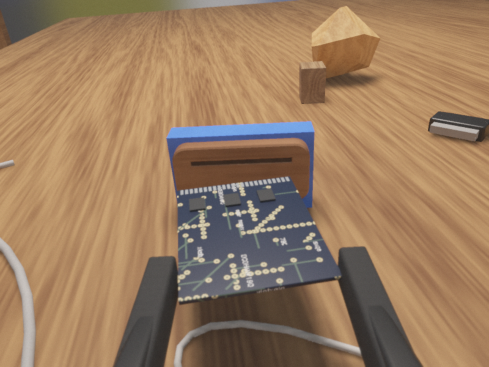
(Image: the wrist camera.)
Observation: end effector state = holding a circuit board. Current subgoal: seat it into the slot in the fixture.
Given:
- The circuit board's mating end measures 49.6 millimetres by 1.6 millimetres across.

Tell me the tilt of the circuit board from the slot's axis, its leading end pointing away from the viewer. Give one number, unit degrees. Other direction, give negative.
1
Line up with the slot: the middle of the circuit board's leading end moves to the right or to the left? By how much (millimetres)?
Right, 2.1 mm
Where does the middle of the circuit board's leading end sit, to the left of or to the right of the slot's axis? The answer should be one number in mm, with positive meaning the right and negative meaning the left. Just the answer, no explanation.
-2.1
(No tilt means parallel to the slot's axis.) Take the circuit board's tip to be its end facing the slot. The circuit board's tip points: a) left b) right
a
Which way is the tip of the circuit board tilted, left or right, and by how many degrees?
Left, 10 degrees
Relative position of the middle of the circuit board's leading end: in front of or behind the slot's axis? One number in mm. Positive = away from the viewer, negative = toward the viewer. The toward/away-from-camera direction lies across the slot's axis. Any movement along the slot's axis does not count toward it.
-1.5
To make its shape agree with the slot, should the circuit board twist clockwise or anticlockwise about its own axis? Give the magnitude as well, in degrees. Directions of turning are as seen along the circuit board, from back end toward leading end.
0°
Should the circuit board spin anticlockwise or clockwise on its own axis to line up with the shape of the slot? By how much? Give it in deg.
0°
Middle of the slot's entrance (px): (241, 162)
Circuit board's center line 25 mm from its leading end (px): (243, 216)
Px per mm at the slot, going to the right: 2.0
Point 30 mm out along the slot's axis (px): (238, 193)
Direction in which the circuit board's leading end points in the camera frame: [-0.15, -0.48, 0.86]
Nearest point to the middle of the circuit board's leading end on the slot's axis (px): (239, 188)
